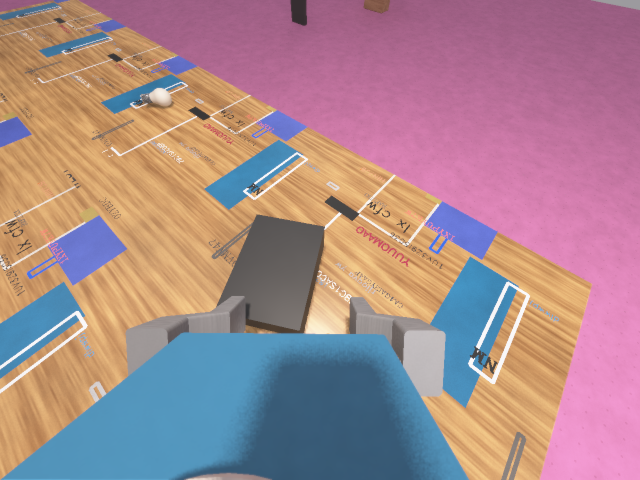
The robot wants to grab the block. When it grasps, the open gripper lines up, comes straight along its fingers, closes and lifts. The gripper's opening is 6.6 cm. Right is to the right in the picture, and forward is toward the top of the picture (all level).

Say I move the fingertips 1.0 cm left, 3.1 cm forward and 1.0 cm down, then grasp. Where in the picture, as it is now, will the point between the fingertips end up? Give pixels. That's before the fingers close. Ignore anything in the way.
(287, 273)

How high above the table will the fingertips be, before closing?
3.4 cm

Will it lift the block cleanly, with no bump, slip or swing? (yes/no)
no
